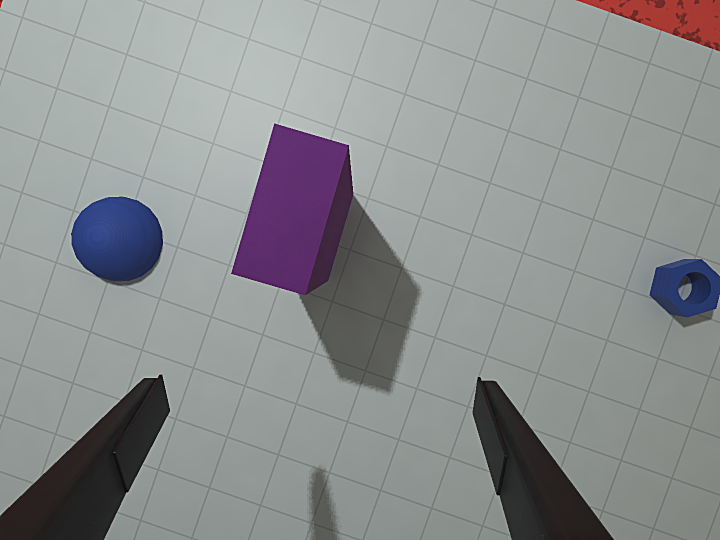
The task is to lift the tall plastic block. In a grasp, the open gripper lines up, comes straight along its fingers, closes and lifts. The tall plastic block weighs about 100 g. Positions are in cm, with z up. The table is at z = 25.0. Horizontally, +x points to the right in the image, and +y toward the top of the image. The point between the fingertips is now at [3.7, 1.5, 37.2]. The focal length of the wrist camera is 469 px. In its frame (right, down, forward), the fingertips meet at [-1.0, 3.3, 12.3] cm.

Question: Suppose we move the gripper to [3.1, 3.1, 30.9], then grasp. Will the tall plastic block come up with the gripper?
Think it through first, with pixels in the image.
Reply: Open fingertips: [218, 305] and [421, 307]
Their height above the table: 5.9 cm
Way in: clear.
Between the pads: nothing. They close 0.3 cm to the side of it.
Answer: No.

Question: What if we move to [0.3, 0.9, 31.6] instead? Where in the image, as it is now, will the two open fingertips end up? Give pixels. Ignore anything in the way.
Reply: [139, 366] and [351, 367]

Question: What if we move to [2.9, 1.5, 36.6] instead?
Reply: [146, 386] and [440, 389]

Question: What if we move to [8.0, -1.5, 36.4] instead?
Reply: [335, 490] and [623, 492]

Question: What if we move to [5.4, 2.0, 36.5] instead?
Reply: [239, 365] and [530, 367]
